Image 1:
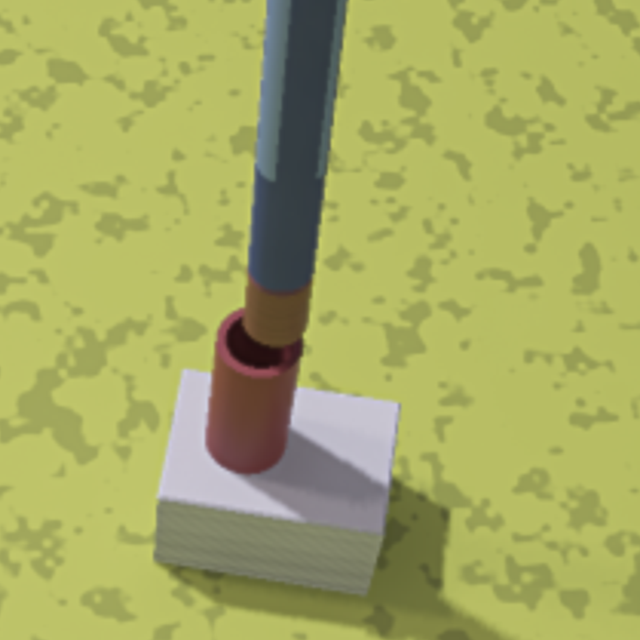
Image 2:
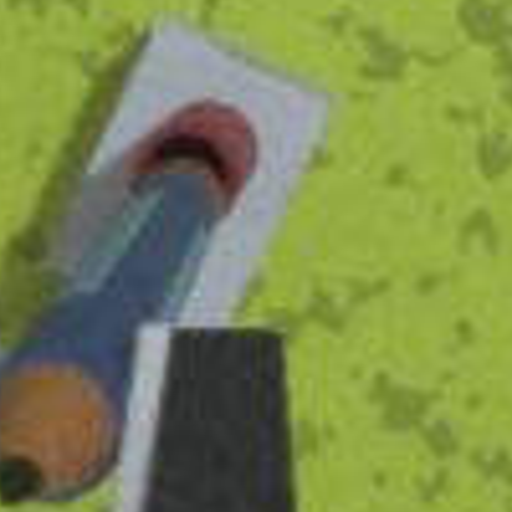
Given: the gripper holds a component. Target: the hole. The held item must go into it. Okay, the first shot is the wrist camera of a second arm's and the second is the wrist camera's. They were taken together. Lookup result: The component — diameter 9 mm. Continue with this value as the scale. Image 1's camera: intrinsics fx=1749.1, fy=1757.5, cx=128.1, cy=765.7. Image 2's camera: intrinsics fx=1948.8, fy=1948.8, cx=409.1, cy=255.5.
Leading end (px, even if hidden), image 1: (275, 325)
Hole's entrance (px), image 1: (259, 340)
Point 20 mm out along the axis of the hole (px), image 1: (274, 240)
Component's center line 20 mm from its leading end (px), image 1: (285, 218)
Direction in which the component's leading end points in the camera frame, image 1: [0.01, 0.45, 0.89]
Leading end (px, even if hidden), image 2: (184, 198)
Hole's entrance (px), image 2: (185, 176)
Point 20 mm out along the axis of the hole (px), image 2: (162, 204)
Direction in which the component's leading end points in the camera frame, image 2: [-0.04, -0.16, 0.99]
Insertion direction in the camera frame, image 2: [0.01, -0.18, 0.98]
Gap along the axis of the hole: 2.6 mm
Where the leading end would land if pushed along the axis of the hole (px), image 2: (186, 195)
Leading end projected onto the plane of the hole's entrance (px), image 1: (273, 337)

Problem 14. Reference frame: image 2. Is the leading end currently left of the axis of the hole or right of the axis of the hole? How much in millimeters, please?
0.1 mm right

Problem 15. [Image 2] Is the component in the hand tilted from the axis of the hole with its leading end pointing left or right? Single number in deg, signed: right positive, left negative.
-2

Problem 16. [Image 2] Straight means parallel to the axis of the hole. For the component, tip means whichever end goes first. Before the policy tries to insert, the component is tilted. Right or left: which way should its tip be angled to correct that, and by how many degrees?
Right, 2 degrees

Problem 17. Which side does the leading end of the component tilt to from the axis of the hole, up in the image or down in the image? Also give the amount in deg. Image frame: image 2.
1° down

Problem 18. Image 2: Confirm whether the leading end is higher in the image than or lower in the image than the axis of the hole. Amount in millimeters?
2.0 mm lower

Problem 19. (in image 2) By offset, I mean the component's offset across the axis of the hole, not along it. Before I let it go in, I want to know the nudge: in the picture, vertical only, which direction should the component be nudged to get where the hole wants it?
Up

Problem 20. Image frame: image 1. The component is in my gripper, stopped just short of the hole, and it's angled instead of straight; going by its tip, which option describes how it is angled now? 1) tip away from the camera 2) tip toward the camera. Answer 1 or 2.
2
